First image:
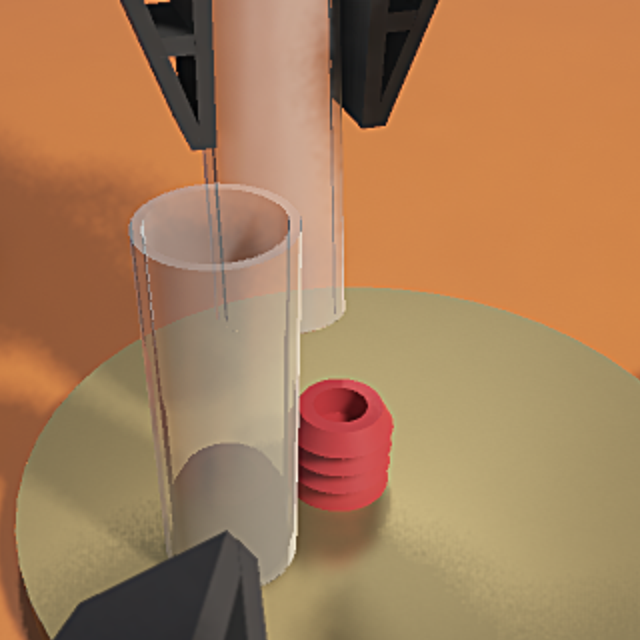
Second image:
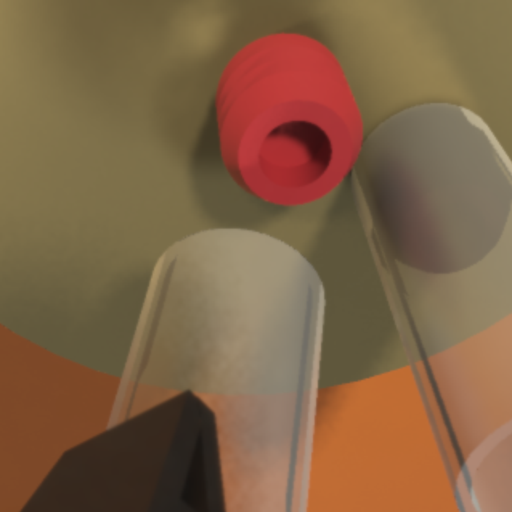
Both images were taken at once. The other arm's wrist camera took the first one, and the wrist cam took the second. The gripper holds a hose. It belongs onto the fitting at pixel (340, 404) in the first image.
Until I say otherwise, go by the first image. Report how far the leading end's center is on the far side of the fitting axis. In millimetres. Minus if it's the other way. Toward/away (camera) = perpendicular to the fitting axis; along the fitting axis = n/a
+10

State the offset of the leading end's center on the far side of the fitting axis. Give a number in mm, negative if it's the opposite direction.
+10

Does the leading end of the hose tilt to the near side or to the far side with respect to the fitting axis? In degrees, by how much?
13° to the near side

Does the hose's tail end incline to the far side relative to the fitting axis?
yes

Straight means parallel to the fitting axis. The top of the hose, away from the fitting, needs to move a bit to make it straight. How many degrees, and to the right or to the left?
3° to the right

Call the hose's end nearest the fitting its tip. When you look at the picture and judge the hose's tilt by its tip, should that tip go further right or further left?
The tip should go further left.
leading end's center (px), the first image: [280, 312]
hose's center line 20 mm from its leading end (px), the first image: [273, 181]
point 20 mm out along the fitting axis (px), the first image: [346, 293]
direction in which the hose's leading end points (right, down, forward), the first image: [0.06, 0.86, 0.51]
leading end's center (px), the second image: [237, 295]
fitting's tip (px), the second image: [295, 155]
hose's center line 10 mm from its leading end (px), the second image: [225, 359]
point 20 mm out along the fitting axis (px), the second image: [320, 254]
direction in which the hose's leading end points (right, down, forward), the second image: [0.15, -0.73, 0.66]
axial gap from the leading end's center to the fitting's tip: 10 mm
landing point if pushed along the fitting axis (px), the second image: [232, 248]
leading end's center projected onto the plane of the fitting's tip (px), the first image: [280, 362]
